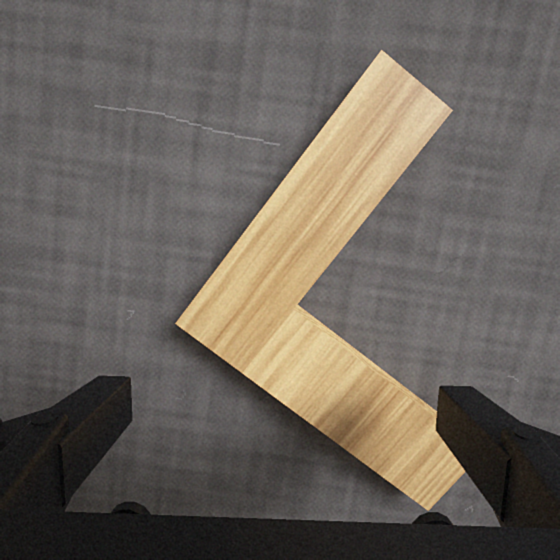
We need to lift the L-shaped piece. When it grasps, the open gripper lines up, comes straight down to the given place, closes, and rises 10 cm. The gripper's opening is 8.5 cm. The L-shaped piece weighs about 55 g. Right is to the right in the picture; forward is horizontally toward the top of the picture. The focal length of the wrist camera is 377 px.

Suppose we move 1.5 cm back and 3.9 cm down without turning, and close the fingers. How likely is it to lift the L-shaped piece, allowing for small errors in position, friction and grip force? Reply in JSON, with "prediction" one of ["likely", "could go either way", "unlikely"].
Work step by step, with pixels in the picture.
Open fingertips: (175, 389) and (395, 396)
Their height above the table: 0.8 cm
Way in: a finger hits the L-shaped piece at (425, 423).
Answer: {"prediction": "unlikely"}
